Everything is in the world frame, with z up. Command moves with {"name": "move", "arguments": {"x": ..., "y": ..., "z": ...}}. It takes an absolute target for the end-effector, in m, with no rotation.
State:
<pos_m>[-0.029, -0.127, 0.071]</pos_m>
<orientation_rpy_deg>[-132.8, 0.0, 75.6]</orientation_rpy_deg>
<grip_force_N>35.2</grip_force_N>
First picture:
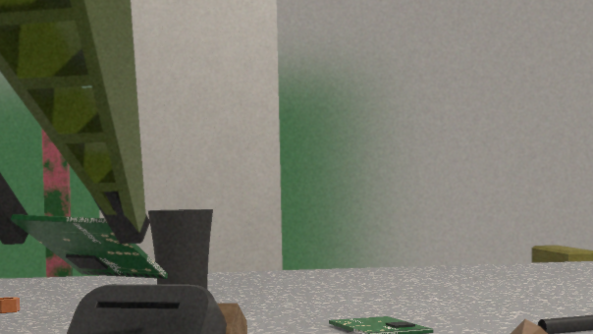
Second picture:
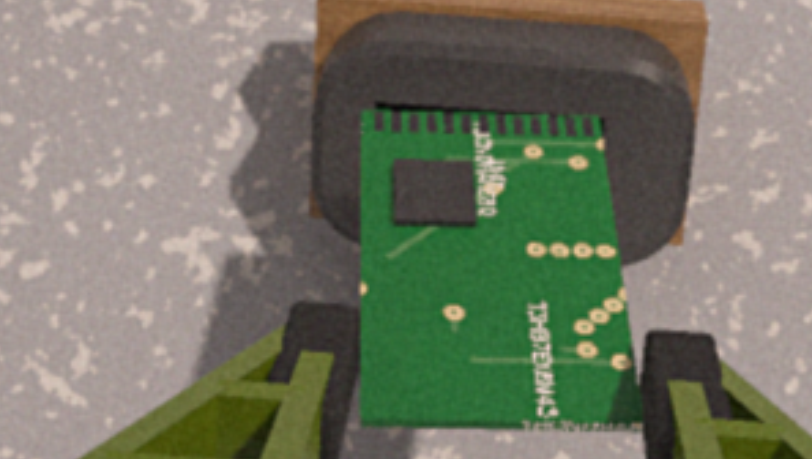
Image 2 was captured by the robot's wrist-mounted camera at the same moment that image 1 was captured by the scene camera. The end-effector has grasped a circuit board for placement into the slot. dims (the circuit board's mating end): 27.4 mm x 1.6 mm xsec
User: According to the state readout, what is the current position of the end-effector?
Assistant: [-0.029, -0.127, 0.071]
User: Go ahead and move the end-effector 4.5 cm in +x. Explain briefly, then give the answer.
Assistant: Now at [-0.029, -0.127, 0.071]
Move by [0.045, 0.000, 0.000]
x: -0.029 + 0.045 = 0.016
y: -0.127 + 0.000 = -0.127
z: 0.071 + 0.000 = 0.071
So: {"name": "move", "arguments": {"x": 0.016, "y": -0.127, "z": 0.071}}
